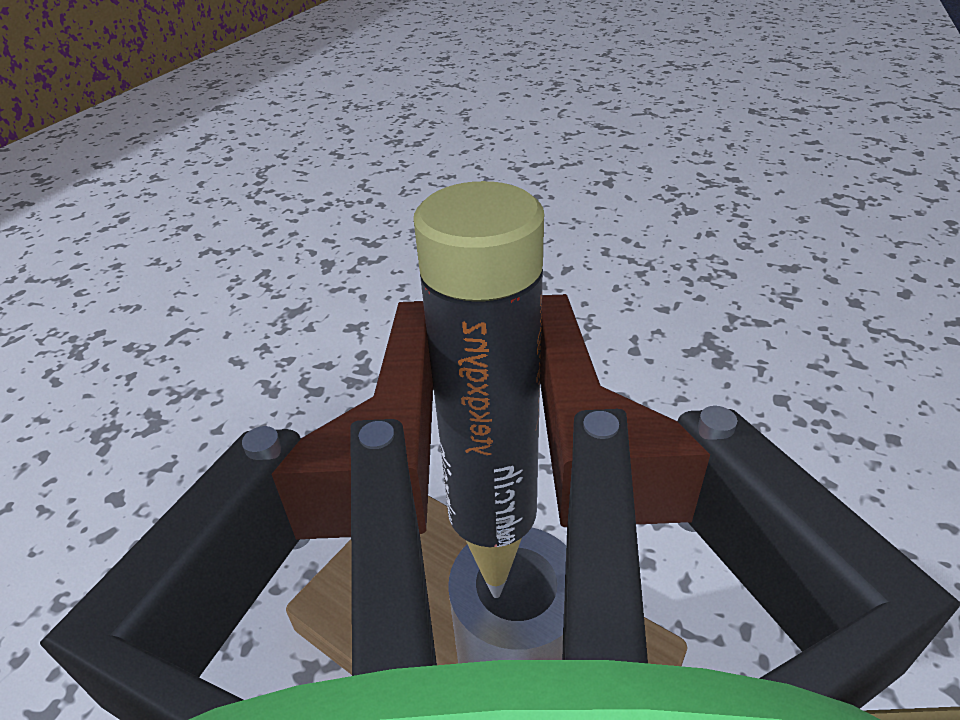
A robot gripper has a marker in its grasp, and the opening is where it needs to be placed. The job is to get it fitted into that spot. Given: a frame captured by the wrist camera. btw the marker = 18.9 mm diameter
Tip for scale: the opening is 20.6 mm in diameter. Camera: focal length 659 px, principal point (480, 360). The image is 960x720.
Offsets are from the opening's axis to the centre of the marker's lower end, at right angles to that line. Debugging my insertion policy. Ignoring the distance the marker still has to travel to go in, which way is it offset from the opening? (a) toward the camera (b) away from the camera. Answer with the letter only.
a

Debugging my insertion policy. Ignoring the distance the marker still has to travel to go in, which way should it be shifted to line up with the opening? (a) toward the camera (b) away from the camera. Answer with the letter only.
b

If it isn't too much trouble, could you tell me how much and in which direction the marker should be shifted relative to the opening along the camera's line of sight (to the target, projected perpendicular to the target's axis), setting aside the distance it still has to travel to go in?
3.8 mm away from the camera

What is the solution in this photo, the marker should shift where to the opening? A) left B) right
B
